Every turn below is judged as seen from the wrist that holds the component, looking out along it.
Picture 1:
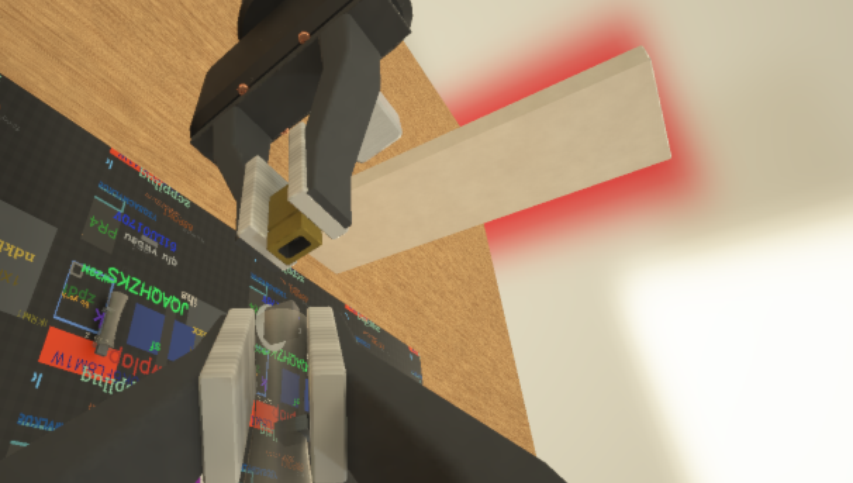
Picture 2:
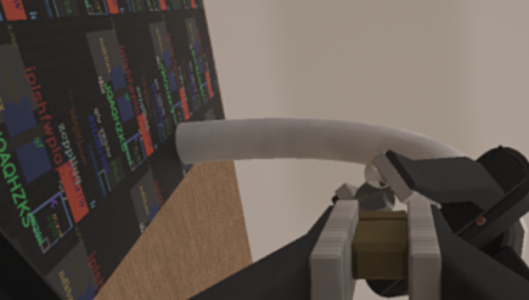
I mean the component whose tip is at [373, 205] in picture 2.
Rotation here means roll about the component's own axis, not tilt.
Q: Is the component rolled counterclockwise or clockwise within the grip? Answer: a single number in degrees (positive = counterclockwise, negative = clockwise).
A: 23.3
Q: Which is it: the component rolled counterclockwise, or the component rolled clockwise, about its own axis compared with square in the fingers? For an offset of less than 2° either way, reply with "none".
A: counterclockwise
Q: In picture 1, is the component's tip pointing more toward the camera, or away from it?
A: away
